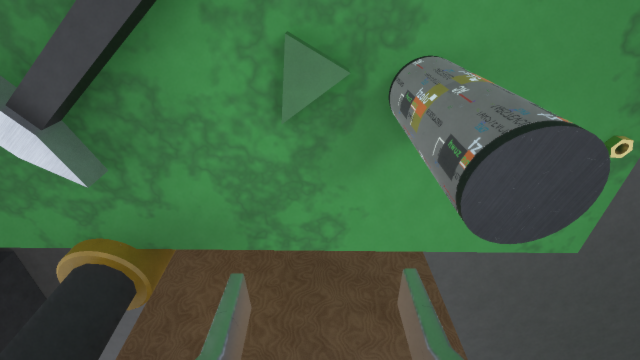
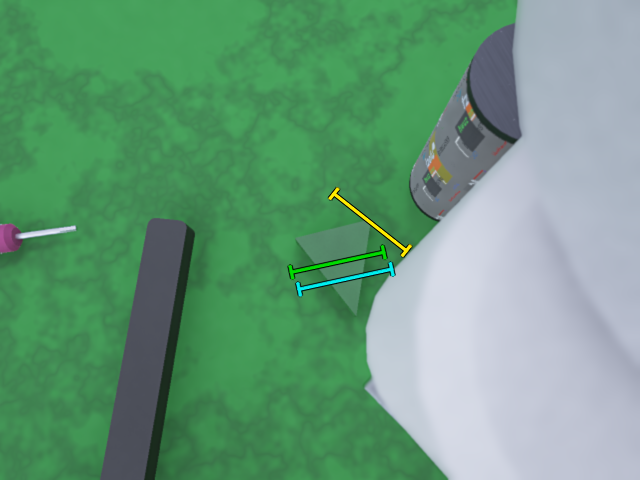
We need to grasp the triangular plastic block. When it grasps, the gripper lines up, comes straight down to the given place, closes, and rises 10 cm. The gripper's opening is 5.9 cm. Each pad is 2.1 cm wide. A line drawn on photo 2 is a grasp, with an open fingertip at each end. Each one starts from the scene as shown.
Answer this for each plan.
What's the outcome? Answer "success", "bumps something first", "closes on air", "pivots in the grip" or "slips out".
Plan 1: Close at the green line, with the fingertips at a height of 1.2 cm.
success
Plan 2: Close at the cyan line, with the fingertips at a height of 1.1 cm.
success
